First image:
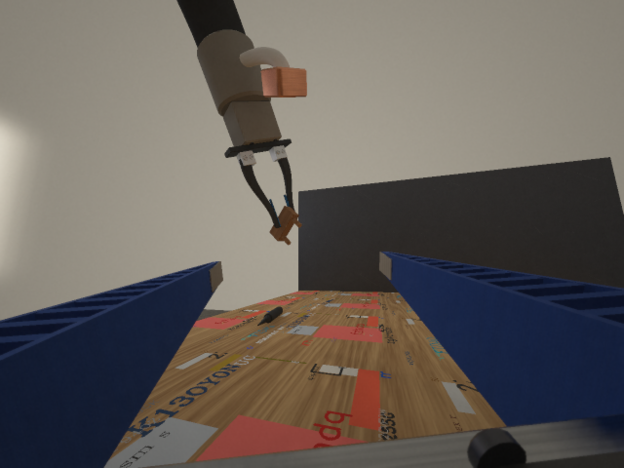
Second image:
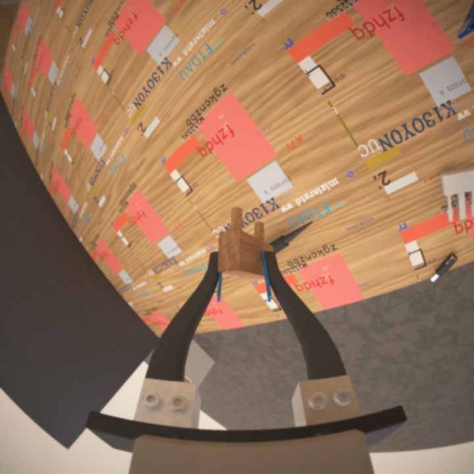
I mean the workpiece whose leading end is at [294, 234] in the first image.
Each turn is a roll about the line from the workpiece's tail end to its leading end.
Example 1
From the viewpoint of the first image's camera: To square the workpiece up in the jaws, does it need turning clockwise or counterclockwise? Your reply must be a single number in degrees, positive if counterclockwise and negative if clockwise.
30
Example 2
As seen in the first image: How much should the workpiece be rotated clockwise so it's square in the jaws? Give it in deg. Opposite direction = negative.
-30
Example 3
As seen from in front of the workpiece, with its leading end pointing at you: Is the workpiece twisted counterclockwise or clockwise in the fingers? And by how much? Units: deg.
30° clockwise
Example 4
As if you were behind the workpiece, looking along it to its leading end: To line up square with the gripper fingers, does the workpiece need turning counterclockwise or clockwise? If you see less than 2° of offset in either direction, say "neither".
Clockwise
